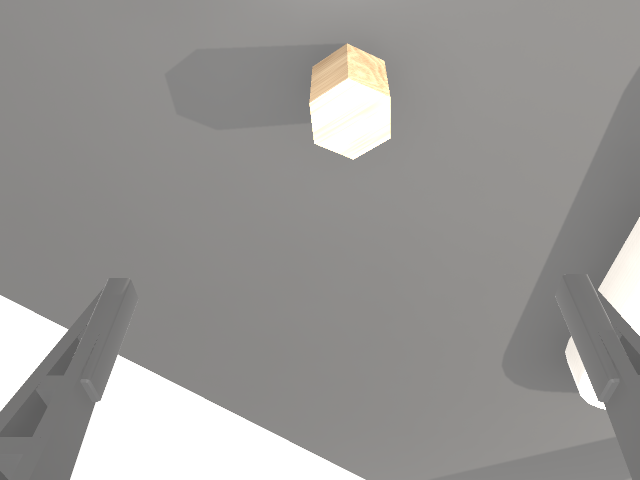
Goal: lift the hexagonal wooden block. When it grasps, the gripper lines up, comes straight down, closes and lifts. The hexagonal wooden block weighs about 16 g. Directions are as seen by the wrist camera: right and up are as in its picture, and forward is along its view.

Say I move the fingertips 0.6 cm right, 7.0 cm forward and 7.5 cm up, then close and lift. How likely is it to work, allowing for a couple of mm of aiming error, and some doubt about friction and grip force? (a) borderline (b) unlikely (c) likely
a
